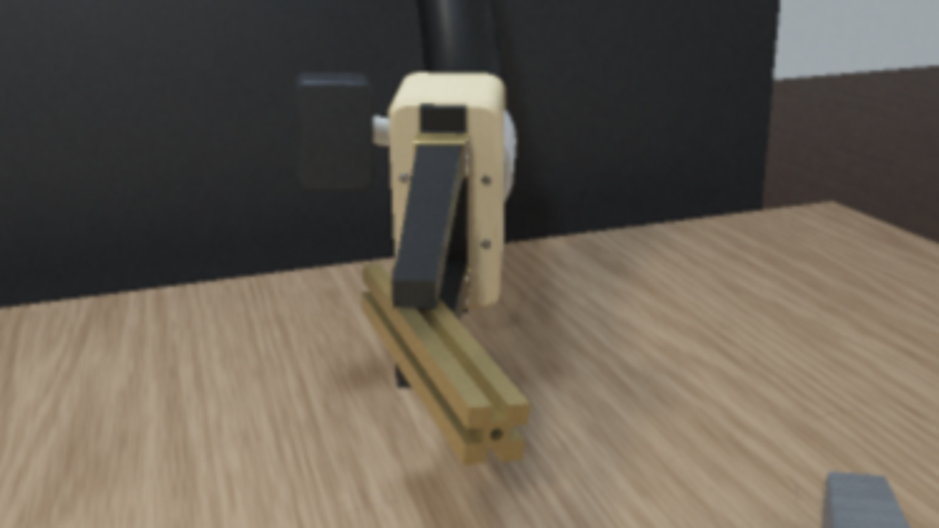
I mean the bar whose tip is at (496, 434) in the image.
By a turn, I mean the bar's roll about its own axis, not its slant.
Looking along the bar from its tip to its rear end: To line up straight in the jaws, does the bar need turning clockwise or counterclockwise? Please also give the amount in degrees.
Counterclockwise, 8°
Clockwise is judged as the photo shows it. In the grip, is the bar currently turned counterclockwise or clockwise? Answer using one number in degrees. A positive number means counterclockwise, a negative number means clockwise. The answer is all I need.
-8
